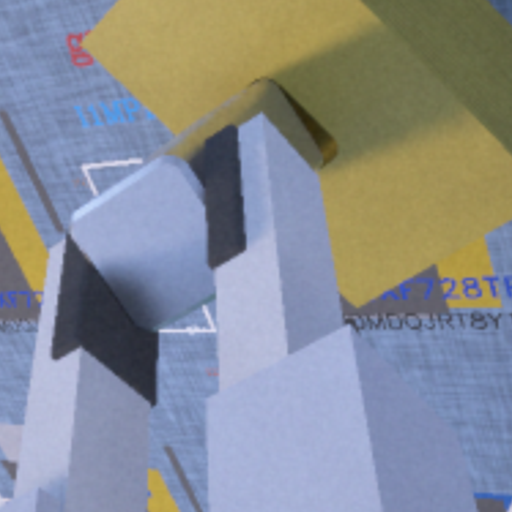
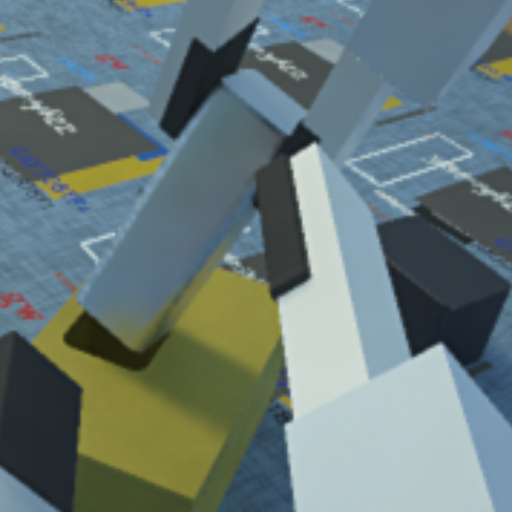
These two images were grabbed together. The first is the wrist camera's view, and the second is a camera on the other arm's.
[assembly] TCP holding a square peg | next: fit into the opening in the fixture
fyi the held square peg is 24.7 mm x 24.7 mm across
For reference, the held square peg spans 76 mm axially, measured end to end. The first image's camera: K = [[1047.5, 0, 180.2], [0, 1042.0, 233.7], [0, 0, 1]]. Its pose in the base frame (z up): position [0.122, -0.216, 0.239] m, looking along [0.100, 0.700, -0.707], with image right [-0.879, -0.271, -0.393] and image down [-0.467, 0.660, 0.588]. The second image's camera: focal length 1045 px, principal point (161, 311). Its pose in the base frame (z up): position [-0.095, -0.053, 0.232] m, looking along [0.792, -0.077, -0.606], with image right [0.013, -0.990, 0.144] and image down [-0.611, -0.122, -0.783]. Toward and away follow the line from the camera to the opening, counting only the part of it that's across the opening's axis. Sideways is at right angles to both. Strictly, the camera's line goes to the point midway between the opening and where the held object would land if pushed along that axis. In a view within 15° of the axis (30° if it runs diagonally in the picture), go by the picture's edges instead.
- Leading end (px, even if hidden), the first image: (255, 145)
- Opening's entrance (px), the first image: (269, 140)
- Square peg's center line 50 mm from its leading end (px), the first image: (198, 205)
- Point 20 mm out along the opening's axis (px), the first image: (239, 187)
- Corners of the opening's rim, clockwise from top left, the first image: (197, 130), (265, 70), (346, 150), (273, 203)
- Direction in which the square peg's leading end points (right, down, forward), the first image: [0.28, -0.30, 0.91]
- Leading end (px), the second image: (123, 314)
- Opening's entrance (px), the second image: (118, 333)
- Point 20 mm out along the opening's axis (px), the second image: (126, 277)
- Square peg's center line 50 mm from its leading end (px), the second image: (215, 181)
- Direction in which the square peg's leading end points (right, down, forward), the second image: [-0.49, 0.69, 0.53]
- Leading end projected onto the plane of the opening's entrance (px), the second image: (121, 329)
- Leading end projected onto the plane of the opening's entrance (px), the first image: (263, 133)
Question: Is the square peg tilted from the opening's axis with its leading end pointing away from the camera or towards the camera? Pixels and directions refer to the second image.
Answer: Towards
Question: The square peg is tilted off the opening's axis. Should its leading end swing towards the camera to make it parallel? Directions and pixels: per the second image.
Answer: No
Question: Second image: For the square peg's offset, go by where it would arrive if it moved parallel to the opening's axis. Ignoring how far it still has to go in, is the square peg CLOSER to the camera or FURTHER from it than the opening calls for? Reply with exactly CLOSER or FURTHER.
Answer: FURTHER
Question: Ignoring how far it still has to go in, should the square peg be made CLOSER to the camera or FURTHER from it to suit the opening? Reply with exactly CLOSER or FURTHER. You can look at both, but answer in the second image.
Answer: CLOSER
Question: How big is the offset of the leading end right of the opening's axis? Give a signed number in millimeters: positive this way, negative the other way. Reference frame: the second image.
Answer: 1
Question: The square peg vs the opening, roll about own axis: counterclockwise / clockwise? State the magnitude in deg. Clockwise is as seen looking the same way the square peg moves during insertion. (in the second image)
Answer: Clockwise, 9°
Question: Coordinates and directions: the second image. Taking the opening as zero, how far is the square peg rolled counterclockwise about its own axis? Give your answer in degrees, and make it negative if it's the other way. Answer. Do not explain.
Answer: -9
